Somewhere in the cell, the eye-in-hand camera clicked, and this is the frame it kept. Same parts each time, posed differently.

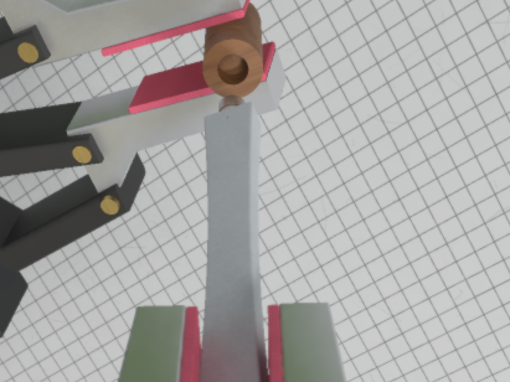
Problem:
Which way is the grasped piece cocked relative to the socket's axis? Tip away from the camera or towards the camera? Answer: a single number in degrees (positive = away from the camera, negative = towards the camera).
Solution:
-6

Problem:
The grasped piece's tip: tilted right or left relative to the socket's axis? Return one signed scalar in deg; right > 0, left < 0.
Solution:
-1
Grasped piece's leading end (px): (232, 107)
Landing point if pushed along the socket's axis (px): (232, 82)
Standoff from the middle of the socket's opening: 11.4 mm

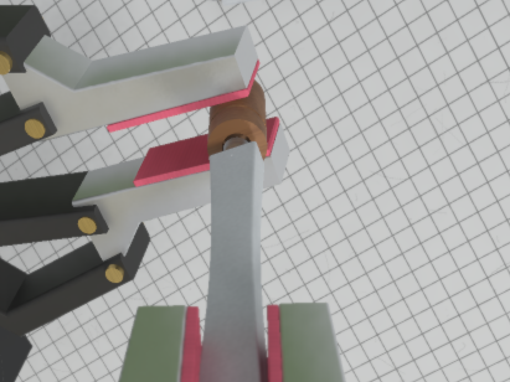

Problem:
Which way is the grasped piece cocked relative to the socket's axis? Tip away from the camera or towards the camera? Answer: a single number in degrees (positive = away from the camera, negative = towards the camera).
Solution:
0

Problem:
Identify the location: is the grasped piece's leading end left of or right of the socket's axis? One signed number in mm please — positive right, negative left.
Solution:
0.0

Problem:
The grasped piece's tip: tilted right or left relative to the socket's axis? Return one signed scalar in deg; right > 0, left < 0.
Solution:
0
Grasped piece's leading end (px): (237, 149)
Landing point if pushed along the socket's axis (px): (237, 147)
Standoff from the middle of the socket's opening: 1.3 mm

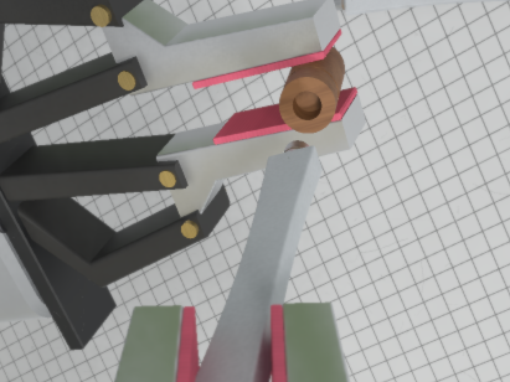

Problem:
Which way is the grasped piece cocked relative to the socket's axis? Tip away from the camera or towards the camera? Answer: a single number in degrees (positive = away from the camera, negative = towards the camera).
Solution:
-2

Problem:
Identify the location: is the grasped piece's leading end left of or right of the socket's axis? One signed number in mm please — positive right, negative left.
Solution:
+1.2
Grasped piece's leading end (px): (298, 153)
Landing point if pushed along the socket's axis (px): (308, 121)
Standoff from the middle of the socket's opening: 17.1 mm

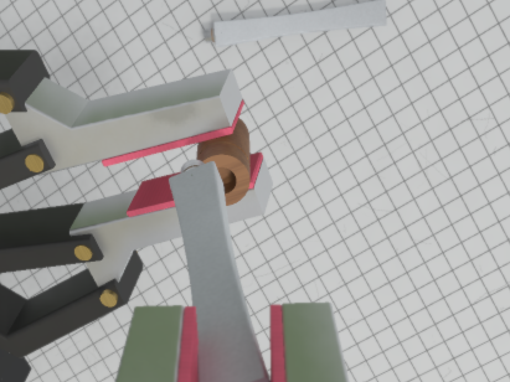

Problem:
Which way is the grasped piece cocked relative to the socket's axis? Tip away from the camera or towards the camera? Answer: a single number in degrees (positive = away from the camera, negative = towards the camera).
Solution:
+3

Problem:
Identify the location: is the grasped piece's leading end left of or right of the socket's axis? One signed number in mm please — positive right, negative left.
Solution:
-6.2

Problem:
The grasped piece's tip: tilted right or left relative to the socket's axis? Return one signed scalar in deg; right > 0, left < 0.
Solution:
-7
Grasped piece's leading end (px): (194, 172)
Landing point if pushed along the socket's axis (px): (196, 150)
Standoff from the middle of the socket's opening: 10.7 mm

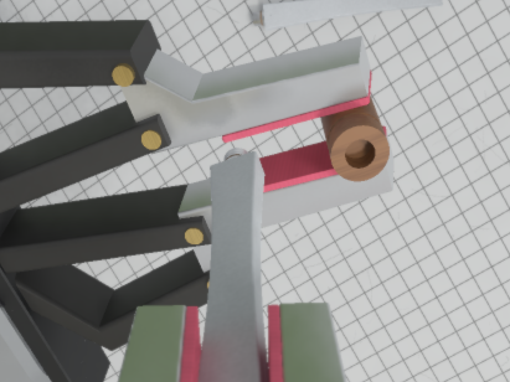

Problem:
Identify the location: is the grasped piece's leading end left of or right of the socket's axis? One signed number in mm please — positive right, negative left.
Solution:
-25.4

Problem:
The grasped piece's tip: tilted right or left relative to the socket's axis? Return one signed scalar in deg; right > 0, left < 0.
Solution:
+2
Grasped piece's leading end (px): (237, 160)
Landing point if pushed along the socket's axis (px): (237, 156)
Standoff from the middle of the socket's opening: 2.1 mm

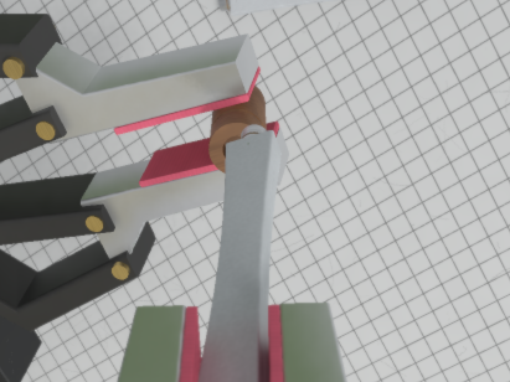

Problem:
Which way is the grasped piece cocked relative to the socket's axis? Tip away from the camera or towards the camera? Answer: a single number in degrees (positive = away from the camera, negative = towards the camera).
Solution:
-3

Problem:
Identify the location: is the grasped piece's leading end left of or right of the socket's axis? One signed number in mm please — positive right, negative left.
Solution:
+3.6

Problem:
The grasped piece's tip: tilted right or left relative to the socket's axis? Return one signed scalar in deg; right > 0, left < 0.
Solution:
+2
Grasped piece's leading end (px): (254, 137)
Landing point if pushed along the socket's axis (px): (255, 117)
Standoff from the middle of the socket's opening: 9.7 mm

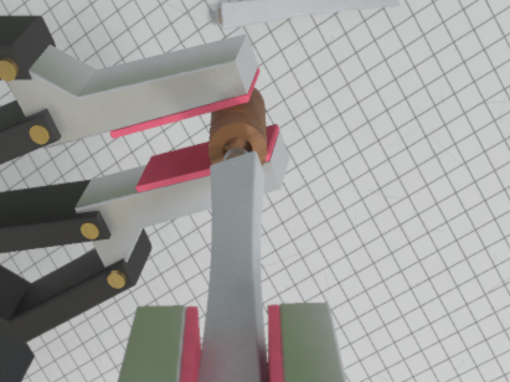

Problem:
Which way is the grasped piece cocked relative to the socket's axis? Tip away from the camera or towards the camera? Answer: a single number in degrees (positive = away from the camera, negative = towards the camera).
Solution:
0

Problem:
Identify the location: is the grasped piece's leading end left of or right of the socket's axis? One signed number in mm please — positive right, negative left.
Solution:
0.0

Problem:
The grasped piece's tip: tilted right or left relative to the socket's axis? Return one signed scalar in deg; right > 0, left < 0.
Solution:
0
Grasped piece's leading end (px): (237, 160)
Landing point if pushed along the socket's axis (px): (237, 151)
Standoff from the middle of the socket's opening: 4.3 mm
